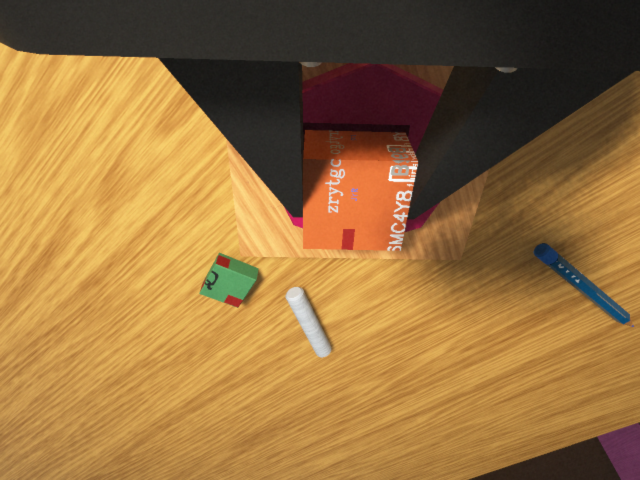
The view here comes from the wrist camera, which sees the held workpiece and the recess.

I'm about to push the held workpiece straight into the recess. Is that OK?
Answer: Yes. It's lined up and straight, so push it straight in.
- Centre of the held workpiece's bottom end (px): [351, 176]
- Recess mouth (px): [351, 172]
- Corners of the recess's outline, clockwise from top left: [300, 122], [410, 125], [394, 215], [300, 213]
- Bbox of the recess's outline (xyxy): [300, 122, 410, 215]
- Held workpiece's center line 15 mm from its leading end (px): [354, 194]
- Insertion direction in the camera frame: [-0.01, -0.61, 0.79]
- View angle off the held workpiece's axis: 29°
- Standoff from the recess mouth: 1.5 mm
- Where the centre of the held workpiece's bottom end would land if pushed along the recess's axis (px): [351, 174]
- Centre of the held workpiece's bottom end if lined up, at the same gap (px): [351, 174]
